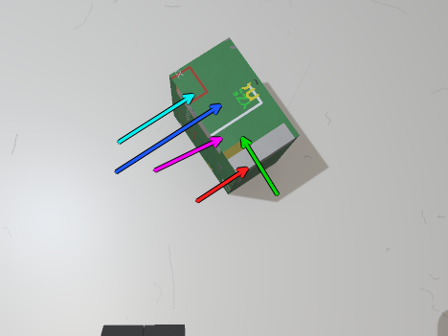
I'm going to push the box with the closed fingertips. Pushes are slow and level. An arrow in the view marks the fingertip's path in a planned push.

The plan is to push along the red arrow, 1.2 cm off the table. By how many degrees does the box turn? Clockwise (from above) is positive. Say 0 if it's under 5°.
-36
